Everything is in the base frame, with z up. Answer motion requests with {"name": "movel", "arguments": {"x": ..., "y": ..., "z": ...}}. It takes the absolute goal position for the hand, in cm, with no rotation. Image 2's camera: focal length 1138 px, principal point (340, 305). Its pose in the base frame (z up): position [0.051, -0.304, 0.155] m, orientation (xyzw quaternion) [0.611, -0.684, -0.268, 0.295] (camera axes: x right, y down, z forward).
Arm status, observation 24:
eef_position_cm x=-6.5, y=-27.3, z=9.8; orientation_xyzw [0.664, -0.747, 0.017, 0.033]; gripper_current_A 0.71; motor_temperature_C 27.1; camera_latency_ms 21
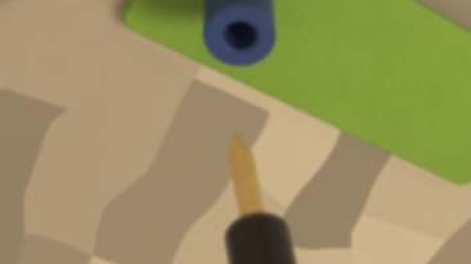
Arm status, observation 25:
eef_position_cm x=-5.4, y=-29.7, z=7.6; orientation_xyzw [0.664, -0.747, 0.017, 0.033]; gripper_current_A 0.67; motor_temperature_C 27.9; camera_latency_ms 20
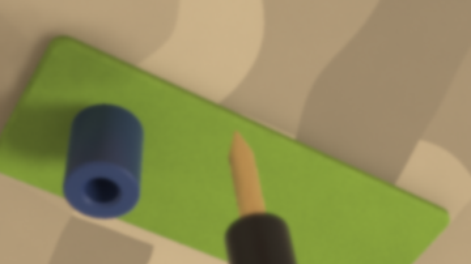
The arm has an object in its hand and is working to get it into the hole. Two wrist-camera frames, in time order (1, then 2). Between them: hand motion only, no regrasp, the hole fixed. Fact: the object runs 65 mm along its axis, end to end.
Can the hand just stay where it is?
{"name": "movel", "arguments": {"x": -5.4, "y": -29.7, "z": 7.6}}
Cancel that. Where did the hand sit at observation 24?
x=-6.5, y=-27.3, z=9.8
